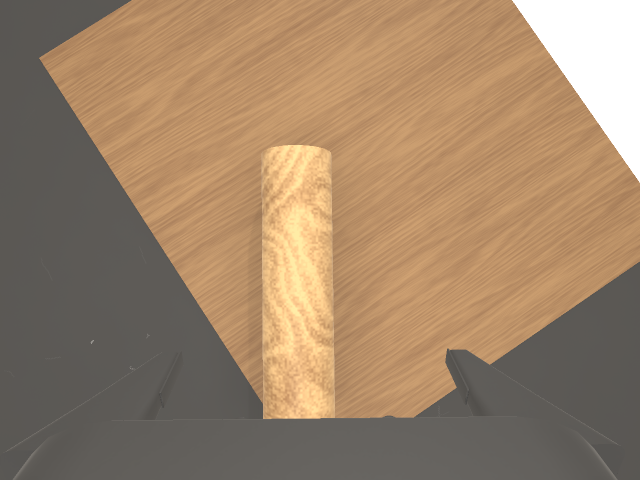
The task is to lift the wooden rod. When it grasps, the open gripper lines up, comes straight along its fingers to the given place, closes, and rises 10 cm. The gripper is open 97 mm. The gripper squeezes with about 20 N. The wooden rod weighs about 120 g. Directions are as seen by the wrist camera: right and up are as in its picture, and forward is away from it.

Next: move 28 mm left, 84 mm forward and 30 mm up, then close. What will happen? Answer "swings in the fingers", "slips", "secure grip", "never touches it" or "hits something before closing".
secure grip

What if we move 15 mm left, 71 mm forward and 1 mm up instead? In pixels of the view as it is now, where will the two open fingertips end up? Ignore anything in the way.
(199, 317) and (377, 316)

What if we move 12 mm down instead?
(182, 389) and (446, 387)
